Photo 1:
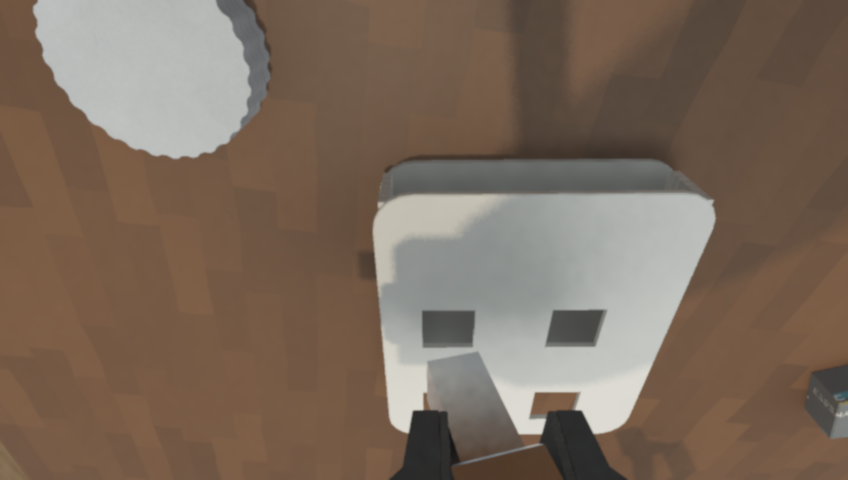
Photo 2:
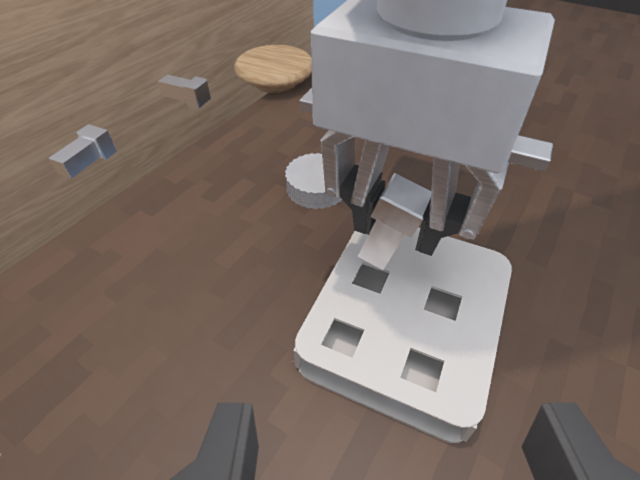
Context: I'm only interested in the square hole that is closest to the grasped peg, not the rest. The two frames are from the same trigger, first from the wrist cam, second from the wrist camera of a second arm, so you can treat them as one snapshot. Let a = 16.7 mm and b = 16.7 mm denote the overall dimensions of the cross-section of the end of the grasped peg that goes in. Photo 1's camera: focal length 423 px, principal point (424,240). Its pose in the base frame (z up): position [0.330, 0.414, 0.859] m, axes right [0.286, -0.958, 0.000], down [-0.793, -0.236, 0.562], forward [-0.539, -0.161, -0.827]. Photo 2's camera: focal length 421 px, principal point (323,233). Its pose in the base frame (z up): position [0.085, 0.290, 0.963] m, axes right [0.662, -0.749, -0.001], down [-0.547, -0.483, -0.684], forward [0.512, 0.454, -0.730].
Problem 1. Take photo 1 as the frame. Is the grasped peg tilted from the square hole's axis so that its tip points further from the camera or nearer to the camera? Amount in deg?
3° further
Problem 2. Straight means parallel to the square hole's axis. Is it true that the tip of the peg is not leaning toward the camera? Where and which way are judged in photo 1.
Yes
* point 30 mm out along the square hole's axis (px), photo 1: (453,402)
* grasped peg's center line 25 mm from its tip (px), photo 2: (390,227)
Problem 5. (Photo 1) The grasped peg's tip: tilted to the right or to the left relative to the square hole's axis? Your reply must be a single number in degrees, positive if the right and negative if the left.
-14
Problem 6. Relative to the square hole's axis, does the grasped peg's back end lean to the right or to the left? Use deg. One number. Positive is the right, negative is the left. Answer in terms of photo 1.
14
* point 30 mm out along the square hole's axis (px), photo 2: (375,245)
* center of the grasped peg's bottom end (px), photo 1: (451,374)
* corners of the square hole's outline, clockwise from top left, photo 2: (362,261), (390,271), (380,294), (351,283)
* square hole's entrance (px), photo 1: (448,329)
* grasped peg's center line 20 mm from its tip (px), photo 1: (473,428)
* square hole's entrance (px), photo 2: (371,277)
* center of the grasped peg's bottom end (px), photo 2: (374,254)
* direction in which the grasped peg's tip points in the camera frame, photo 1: [-0.24, -0.49, 0.84]
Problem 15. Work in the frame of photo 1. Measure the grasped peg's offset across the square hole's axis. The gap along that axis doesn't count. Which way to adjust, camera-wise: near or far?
Far.
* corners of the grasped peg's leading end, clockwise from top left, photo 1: (426,360), (478,350), (475,387), (426,397)
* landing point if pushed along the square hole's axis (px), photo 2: (372,275)
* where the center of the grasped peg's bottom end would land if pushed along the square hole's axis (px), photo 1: (448,326)
